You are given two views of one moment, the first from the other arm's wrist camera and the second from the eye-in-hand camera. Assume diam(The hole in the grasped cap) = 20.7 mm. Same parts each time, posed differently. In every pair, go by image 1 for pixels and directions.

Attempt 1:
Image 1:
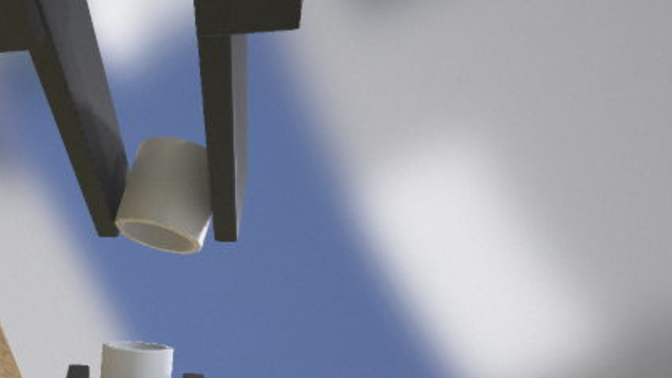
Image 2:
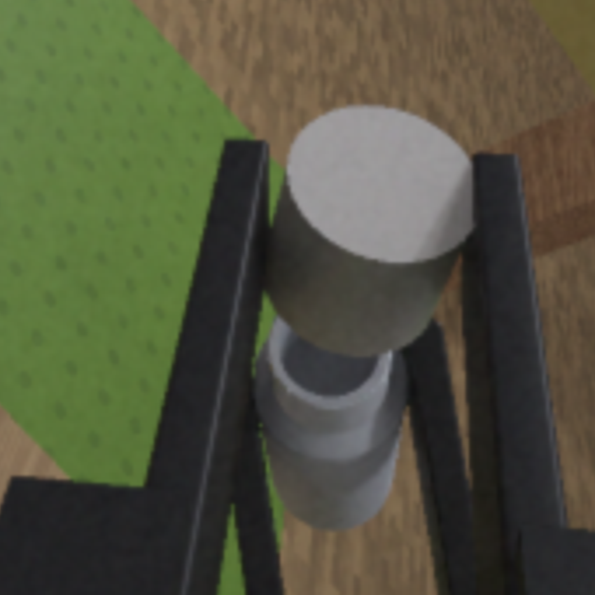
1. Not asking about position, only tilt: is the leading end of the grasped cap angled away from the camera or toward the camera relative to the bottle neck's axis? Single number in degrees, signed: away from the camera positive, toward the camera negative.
-12
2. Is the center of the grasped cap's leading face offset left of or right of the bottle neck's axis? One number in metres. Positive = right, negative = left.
+0.0030
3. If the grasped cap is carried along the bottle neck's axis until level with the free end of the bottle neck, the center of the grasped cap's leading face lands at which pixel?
(148, 346)

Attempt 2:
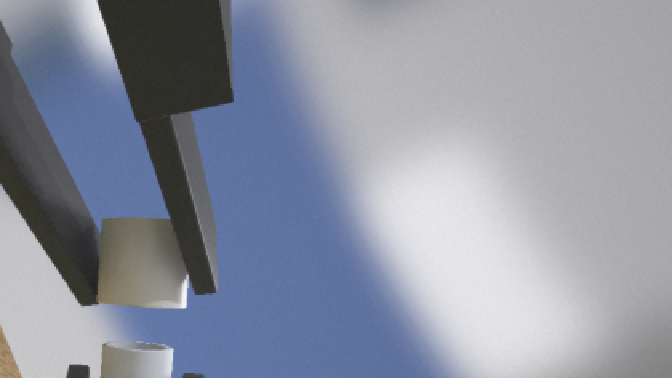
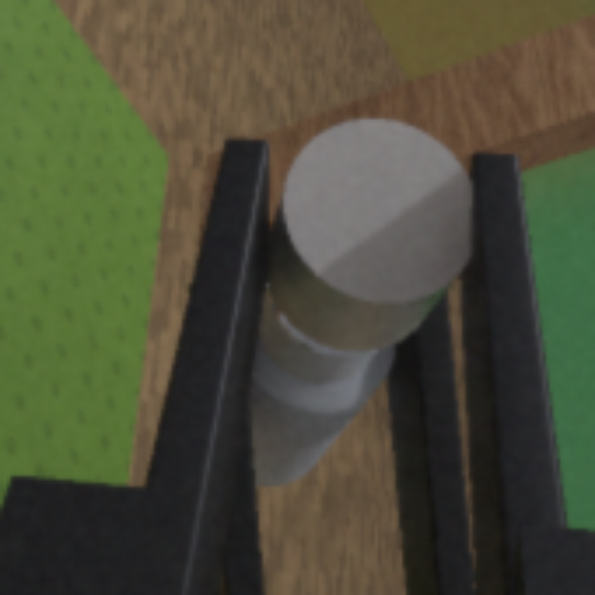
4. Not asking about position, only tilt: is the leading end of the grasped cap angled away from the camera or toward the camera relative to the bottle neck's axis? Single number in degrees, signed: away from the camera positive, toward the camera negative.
0
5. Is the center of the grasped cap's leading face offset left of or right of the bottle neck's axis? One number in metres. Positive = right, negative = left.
0.0000
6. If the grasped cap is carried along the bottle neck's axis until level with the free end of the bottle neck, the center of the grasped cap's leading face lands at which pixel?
(137, 345)
